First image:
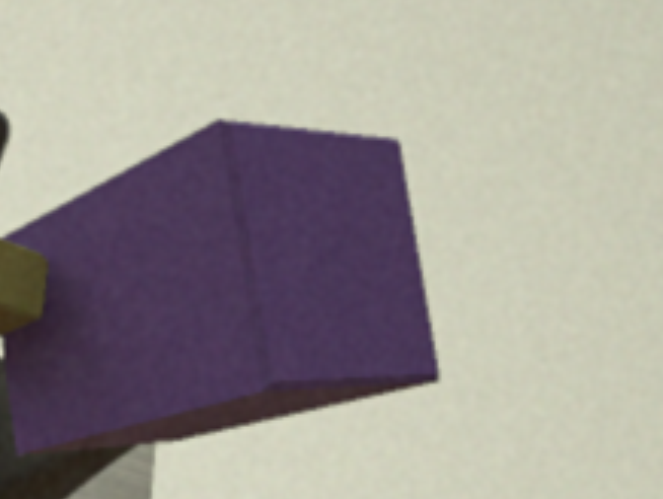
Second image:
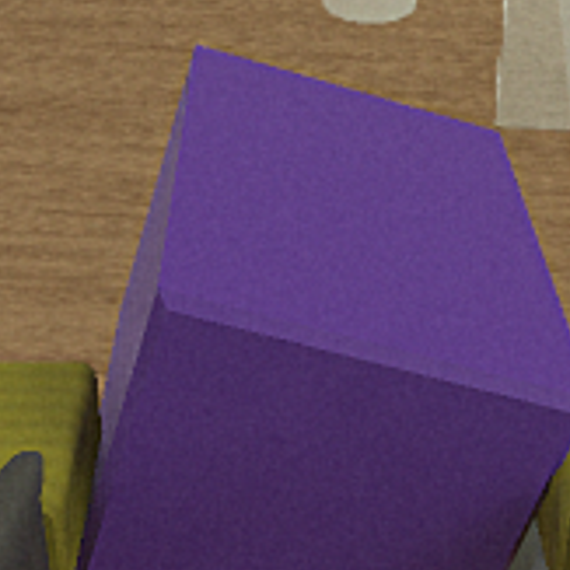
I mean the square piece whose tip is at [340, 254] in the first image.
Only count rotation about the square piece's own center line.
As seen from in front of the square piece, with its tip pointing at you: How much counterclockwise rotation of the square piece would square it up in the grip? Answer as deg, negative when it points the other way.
-17

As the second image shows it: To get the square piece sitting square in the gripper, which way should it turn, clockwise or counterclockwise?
Counterclockwise

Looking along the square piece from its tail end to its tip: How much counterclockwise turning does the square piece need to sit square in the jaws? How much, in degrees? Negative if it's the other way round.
+17

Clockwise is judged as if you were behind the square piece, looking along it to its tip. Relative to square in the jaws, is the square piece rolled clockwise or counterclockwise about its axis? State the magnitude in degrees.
17° clockwise
